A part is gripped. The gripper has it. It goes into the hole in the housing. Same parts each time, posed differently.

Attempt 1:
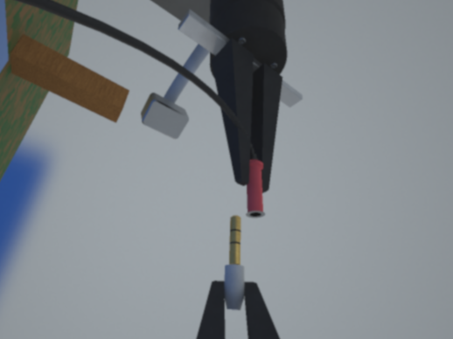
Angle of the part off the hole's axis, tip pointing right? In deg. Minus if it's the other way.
2
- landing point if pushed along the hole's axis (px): (235, 213)

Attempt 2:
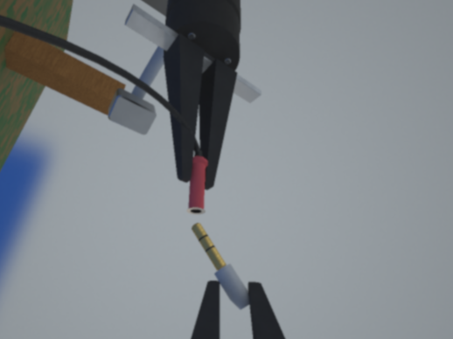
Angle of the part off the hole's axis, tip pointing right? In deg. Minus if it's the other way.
-33
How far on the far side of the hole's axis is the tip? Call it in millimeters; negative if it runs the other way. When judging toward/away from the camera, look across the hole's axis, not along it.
0.1
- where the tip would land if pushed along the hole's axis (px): (195, 211)
